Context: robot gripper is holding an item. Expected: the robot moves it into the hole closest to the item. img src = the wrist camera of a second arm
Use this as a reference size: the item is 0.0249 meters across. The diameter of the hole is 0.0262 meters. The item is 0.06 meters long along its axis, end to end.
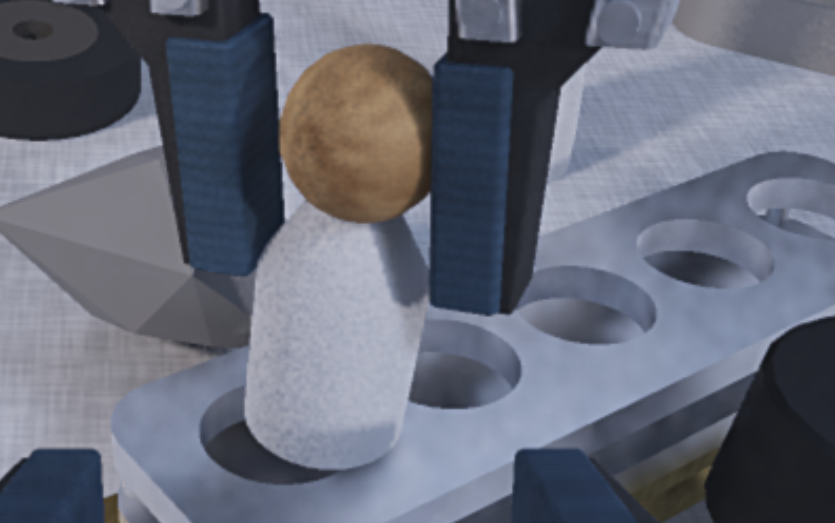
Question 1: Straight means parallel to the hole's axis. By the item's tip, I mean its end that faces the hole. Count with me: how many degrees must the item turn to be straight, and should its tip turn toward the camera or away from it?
4 degrees, toward the camera.
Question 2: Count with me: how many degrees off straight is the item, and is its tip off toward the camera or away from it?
4 degrees, away from the camera.
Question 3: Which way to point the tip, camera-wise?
Toward the camera.
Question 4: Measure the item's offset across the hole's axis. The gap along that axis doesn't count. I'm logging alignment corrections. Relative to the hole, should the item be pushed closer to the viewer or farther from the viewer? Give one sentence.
It should be pushed closer to the viewer.
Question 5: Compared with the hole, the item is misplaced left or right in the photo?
Right
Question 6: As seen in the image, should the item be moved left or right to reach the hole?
Left
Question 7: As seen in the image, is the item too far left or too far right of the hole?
Too far right
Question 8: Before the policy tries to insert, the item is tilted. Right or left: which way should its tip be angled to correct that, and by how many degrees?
Right, 4 degrees
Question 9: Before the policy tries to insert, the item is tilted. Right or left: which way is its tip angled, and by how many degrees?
Left, 4 degrees
